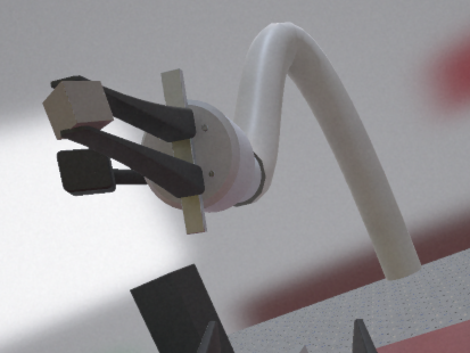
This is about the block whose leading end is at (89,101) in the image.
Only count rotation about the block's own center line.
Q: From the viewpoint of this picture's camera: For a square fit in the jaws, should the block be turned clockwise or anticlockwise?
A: clockwise
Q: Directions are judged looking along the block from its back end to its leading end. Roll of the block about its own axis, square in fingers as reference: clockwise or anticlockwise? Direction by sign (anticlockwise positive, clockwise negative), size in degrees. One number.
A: -11
